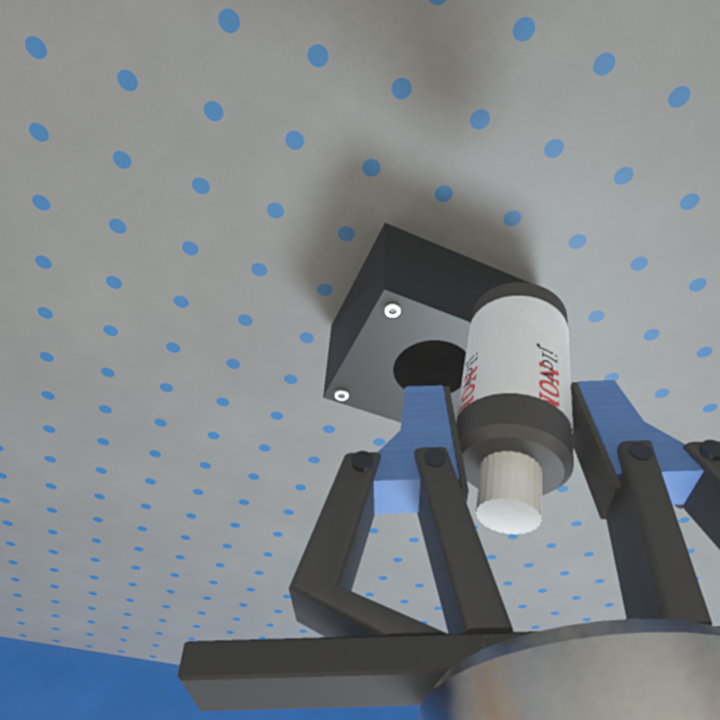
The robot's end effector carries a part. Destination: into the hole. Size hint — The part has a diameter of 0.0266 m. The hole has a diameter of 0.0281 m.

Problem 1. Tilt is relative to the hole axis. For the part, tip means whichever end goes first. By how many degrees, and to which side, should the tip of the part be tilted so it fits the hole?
11° to the left

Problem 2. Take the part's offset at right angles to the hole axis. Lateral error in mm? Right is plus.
30 mm

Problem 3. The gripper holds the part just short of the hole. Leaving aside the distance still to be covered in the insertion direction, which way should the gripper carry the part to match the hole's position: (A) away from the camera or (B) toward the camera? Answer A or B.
A
